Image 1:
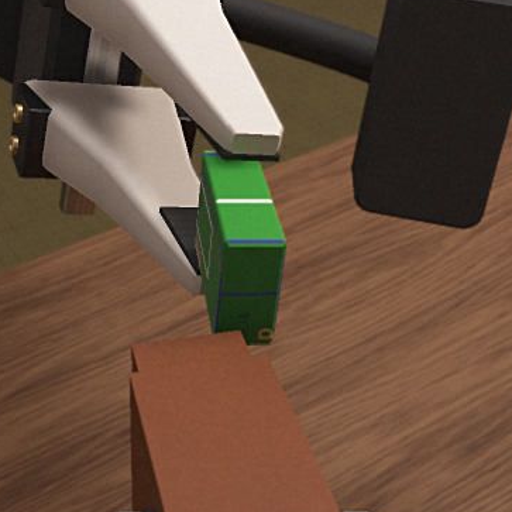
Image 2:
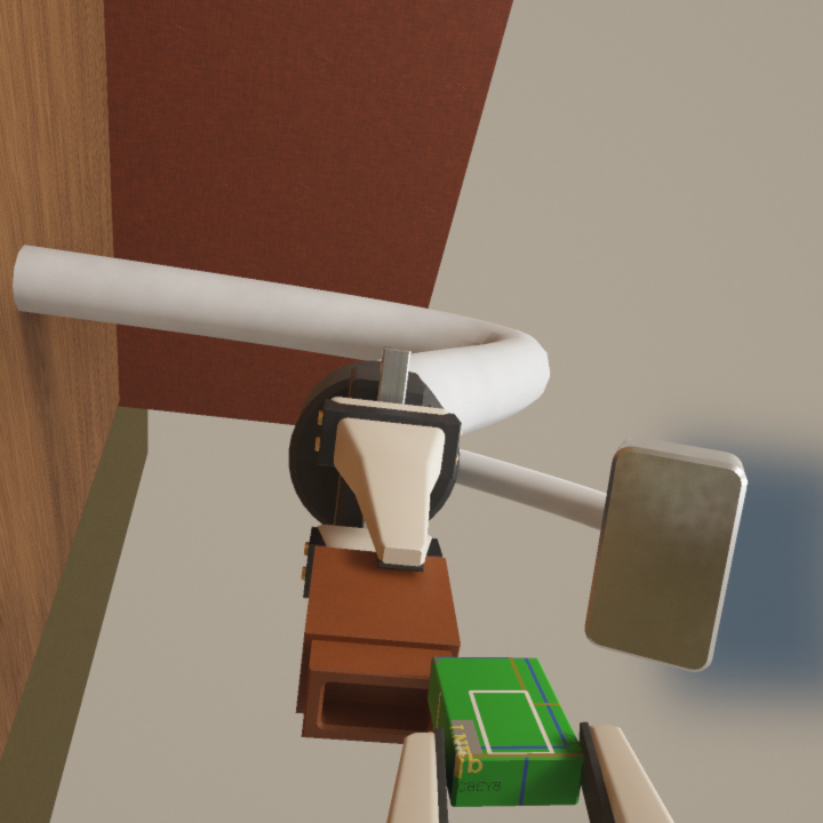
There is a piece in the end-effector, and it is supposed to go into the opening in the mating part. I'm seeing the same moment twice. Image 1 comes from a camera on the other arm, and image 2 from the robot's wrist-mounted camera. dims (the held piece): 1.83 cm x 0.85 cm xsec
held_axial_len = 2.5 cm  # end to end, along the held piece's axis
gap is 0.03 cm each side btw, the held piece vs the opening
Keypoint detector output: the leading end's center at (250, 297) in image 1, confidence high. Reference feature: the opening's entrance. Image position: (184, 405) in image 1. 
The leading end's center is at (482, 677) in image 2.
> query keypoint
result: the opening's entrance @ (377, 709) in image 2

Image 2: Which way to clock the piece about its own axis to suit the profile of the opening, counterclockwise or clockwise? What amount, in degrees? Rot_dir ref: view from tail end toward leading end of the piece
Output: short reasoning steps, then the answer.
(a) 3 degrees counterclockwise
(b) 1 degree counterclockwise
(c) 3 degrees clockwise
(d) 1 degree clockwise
Across its leading end, its midline runs from (432, 677) to (531, 678)
Matched to the opening, that would run from (432, 675) to (531, 680)
So it's rolled about 3° counterclockwise
Final answer: c

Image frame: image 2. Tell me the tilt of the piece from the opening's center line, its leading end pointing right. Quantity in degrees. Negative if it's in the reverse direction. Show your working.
Leading end at (482, 677)
20 mm back along its center line: (511, 759)
If it were straight, that would be at (501, 773)
The difference has a component of 10.2 px right
At about 6.96 px/mm, that's 10.2 / 6.96 = 1.5 mm
Its tail end leans asin(1.5 / 20) = 4° that way, so its leading end points left
Final answer: -4

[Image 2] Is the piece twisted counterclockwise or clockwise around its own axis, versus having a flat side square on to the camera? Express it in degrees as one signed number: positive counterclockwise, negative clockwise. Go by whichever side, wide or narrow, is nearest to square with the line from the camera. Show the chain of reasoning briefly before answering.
Across its leading end, its midline runs from (432, 677) to (531, 678)
Square to the camera, that would run from (434, 695) to (530, 660)
So it's rolled about 23° clockwise
Final answer: -23

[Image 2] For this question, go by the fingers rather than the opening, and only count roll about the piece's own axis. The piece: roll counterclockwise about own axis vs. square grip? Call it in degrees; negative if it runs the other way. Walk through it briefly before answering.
Across its leading end, its midline runs from (432, 677) to (531, 678)
Square in the fingers, that would run from (432, 683) to (531, 672)
So it's rolled about 8° clockwise
Final answer: -8

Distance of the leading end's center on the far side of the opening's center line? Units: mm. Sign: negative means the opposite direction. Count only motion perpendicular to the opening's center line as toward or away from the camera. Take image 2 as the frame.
-5.2

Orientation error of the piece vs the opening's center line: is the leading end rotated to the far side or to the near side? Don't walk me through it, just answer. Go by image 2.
far side

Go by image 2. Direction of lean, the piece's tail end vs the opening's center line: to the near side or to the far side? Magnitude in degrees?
6 degrees to the near side
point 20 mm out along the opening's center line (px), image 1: (156, 318)
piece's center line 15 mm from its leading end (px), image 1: (233, 233)
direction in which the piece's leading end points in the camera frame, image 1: [0.06, 0.47, -0.88]
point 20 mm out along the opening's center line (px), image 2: (378, 808)
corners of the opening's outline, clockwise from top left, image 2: (325, 684), (435, 692), (428, 734), (319, 726)
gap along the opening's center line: 1.0 mm
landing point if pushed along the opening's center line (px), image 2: (481, 673)
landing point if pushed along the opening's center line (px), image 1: (252, 302)

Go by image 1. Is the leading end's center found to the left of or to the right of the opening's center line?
right

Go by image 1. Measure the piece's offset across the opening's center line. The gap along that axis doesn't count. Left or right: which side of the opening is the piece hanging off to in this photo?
right
